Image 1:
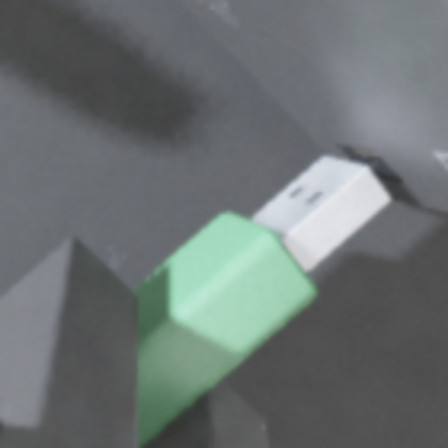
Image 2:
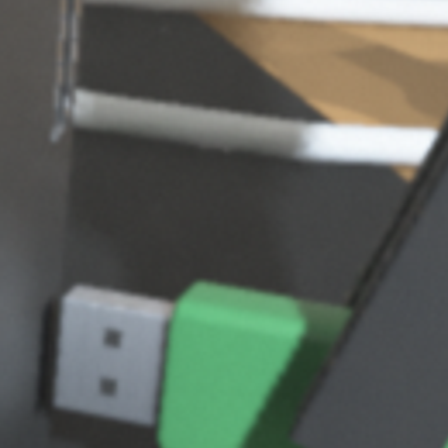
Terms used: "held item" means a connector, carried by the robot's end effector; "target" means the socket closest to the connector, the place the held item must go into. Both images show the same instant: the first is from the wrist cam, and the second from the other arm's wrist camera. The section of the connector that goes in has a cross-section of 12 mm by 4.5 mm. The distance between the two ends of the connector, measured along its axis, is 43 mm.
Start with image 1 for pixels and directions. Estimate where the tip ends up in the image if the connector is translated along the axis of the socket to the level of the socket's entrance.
(372, 161)

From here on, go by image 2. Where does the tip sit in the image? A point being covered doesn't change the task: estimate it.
(64, 345)

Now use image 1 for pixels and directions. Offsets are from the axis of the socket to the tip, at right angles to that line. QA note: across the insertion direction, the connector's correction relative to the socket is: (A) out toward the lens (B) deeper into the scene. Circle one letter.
B

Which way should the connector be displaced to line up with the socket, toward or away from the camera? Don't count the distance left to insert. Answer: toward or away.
away

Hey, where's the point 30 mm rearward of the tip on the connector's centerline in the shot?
(141, 362)

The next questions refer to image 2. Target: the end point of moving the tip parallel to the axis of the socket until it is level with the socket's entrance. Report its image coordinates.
(43, 342)

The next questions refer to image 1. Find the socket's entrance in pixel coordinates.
(369, 162)

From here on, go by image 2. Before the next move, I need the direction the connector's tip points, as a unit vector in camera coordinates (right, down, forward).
[-0.94, -0.19, 0.27]

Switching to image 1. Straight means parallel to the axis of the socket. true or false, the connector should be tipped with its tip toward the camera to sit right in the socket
true

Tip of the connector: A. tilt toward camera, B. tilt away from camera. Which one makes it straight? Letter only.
A

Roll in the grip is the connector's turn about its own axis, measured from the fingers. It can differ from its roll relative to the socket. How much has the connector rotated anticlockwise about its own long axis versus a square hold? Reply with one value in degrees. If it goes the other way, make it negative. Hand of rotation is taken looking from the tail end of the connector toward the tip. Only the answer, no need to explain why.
0

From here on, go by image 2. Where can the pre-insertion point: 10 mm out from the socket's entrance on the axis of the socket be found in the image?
(137, 372)

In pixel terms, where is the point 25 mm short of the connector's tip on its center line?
(300, 391)

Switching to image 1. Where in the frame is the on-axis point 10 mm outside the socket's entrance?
(304, 231)

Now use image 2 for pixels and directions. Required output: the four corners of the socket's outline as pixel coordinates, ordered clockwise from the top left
(52, 293), (44, 402), (33, 421), (42, 311)

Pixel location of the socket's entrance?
(43, 357)

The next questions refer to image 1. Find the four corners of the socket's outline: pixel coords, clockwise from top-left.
(335, 144), (373, 149), (405, 182), (365, 175)

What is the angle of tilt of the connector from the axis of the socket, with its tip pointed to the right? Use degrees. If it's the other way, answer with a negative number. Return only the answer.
6

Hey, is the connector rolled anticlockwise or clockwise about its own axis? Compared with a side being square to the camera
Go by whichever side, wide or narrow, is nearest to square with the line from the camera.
Clockwise

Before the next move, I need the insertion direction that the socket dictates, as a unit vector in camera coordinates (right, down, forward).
[0.69, -0.73, 0.02]

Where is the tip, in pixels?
(358, 176)
